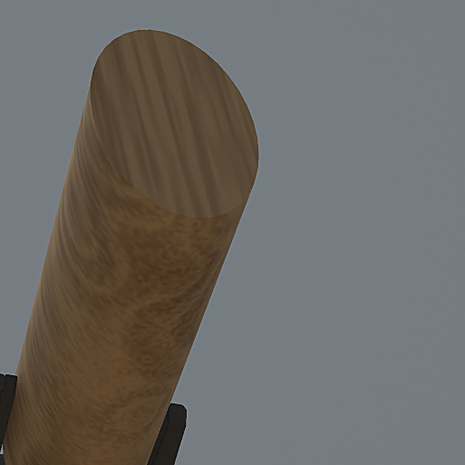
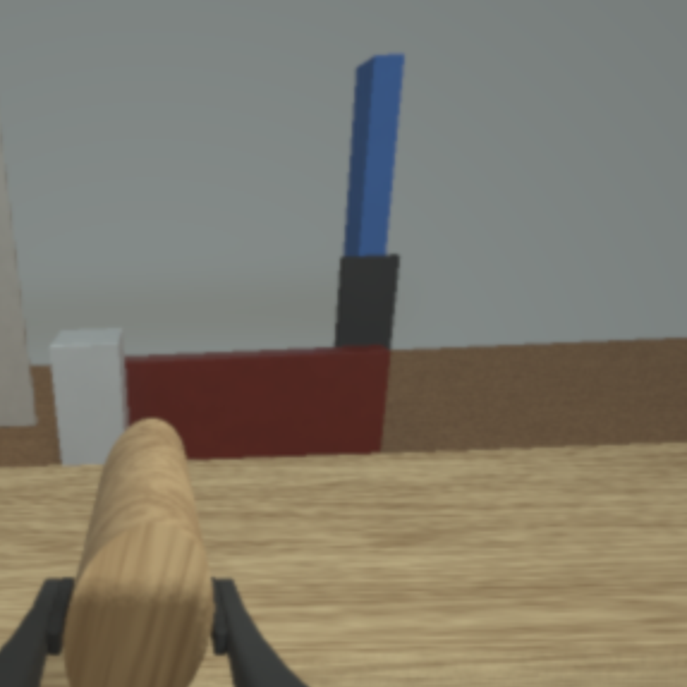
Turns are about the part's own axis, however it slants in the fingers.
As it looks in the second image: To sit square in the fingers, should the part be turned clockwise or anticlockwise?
Anticlockwise
